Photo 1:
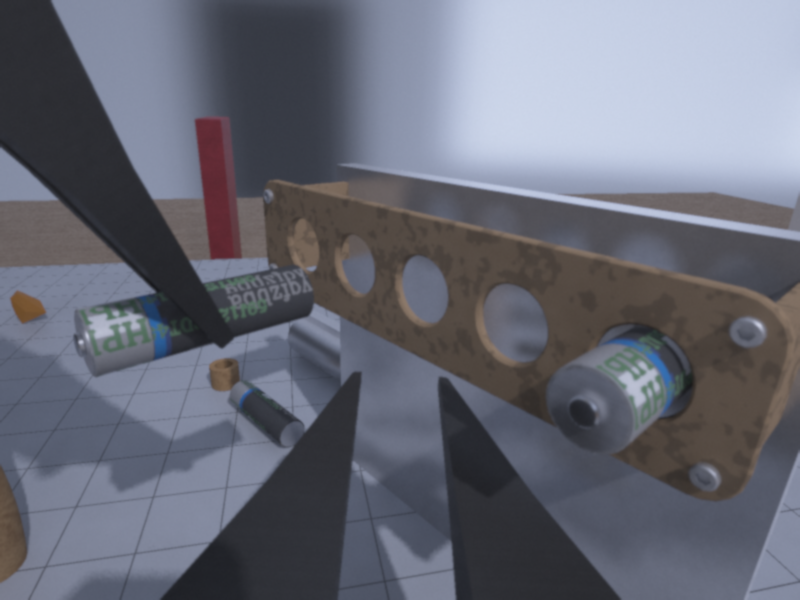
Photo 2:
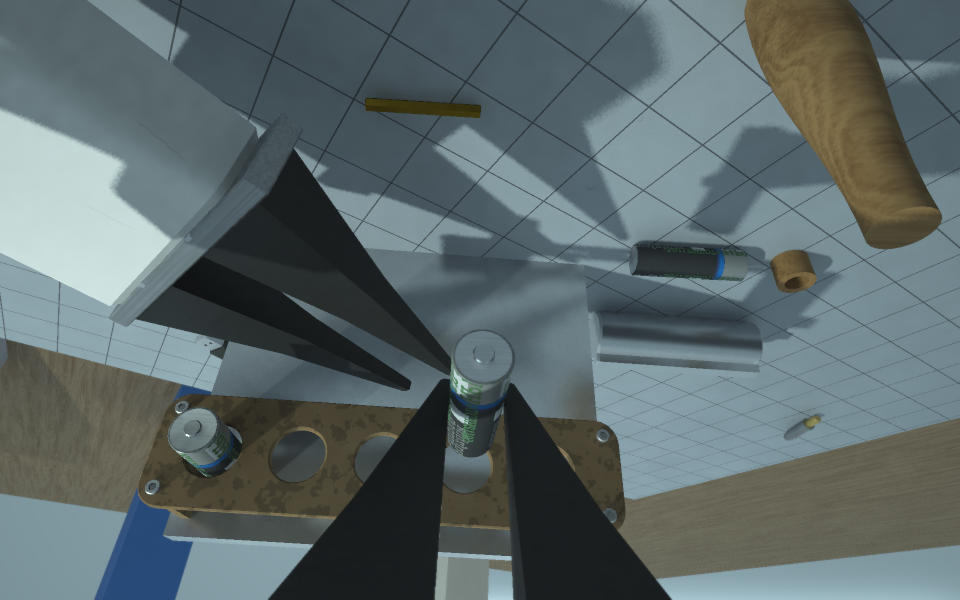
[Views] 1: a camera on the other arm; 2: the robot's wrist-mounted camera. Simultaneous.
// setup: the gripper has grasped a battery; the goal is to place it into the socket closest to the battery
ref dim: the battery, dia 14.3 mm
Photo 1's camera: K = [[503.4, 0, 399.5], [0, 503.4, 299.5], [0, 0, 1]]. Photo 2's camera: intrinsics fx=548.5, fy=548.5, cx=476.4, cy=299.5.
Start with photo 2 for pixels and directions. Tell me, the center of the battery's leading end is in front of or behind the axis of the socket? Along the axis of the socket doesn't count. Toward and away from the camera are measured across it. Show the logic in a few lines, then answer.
Photo 2: tip at (470, 434), socket at (464, 465)
Photo 1: tip at (300, 290), socket at (353, 265)
Let g be the gap along the axis, d the offset away from photo 2's camera, and s the offset to the right in photo 2
s ≈ 0.4 mm
In photo 2 it looks 9.0 mm out along the axis: 0.3 g + 0.95 d = 9.0
In photo 1 it looks 15.3 mm out along the axis: 0.82 g + 0.26 d + 0.51 s = 15.3
Solving: g = 17.1 mm, d = 4.1 mm
So: Behind

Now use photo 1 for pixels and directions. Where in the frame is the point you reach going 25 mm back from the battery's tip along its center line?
(206, 313)

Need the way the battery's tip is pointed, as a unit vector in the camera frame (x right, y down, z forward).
[0.74, -0.22, 0.63]

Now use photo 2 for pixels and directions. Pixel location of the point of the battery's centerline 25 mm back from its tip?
(476, 400)

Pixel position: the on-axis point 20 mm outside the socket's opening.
(467, 444)

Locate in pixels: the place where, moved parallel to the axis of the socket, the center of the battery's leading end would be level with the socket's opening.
(467, 453)

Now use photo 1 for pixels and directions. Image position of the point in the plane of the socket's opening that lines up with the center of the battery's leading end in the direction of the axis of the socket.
(352, 278)

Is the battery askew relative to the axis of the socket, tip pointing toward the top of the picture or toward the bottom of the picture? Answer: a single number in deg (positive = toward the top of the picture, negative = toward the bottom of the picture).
0
